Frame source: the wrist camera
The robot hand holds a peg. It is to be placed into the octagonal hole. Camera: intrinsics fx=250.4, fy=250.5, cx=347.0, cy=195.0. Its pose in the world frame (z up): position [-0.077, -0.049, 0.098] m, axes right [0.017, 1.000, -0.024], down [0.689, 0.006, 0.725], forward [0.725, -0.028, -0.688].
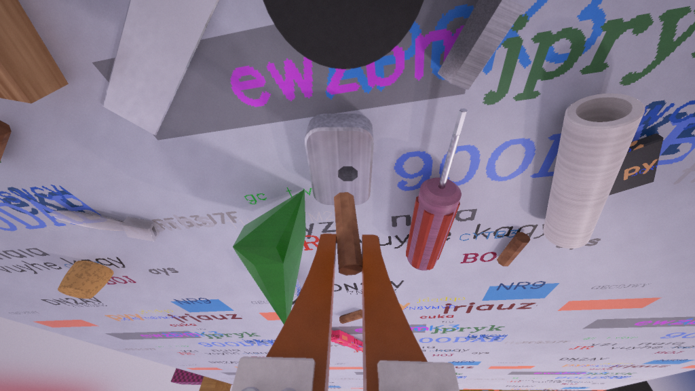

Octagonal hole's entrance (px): [347, 174]
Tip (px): [343, 198]
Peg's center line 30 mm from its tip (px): [350, 265]
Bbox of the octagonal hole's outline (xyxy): [337, 166, 357, 181]
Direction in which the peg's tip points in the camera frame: [-0.08, -0.74, 0.66]
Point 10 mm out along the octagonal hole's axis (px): [347, 189]
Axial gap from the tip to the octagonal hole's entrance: 16.1 mm
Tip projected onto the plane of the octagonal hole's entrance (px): [344, 172]
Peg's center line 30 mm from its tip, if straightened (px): [340, 264]
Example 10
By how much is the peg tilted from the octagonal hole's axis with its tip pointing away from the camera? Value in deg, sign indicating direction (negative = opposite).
-2
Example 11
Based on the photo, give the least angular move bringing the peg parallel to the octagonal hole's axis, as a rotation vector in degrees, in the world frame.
[6, -2, 0]
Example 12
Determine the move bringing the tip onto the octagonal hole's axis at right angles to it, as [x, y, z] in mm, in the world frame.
[0.7, 1.3, 0.0]
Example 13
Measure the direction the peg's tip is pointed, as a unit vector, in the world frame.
[-0.03, -0.11, -0.99]
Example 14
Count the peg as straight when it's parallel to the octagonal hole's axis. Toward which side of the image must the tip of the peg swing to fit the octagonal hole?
Right
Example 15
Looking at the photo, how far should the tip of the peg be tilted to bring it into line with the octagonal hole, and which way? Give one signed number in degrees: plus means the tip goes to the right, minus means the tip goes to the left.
6°
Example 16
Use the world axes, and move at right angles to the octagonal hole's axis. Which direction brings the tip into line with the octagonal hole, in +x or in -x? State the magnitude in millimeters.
+x, 0.7 mm
